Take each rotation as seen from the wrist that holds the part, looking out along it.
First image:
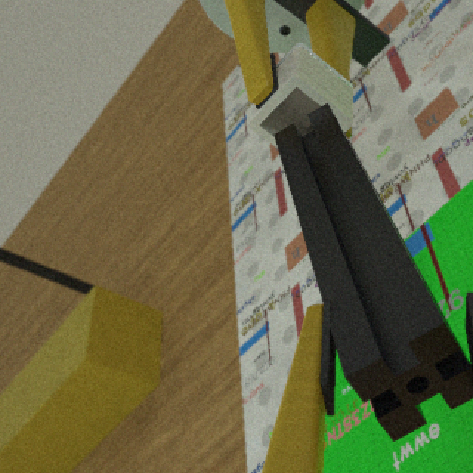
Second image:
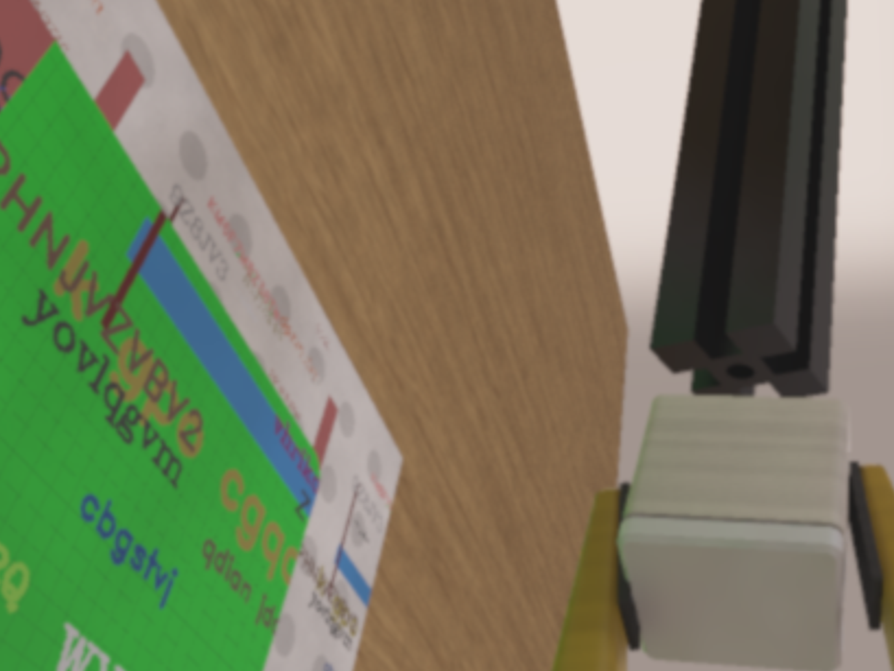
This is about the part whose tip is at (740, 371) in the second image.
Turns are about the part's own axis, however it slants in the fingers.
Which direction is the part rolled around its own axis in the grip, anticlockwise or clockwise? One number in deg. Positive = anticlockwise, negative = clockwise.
+23
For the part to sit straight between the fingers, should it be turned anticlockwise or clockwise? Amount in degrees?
23 deg clockwise
